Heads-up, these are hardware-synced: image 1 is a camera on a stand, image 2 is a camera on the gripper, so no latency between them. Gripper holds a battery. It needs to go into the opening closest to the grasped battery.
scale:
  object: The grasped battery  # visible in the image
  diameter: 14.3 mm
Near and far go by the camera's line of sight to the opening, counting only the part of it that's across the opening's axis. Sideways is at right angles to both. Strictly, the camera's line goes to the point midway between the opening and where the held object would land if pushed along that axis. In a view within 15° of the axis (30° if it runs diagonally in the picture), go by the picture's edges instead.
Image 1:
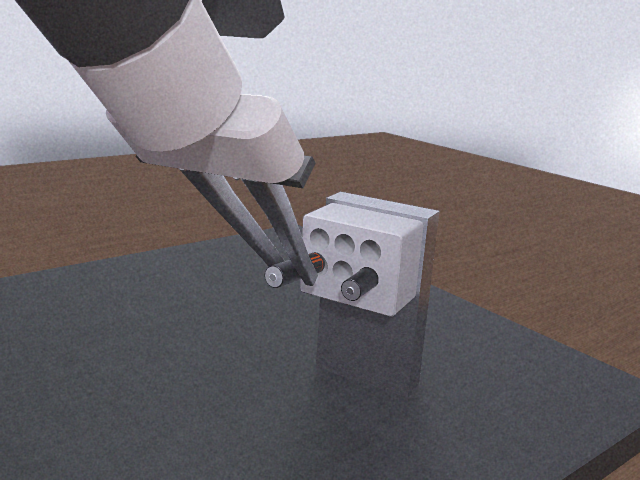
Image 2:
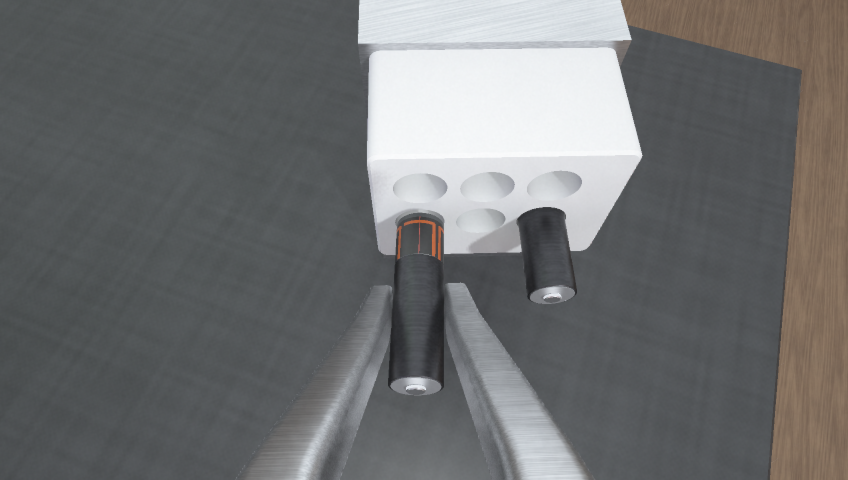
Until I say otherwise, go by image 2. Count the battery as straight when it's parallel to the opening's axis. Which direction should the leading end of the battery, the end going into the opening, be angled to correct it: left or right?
left
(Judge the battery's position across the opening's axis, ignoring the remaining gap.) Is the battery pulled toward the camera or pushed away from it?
pulled
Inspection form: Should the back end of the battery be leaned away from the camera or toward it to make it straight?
The back end should be leaned 6° away from the camera.
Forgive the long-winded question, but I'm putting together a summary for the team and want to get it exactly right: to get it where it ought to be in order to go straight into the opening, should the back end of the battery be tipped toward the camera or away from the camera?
Away
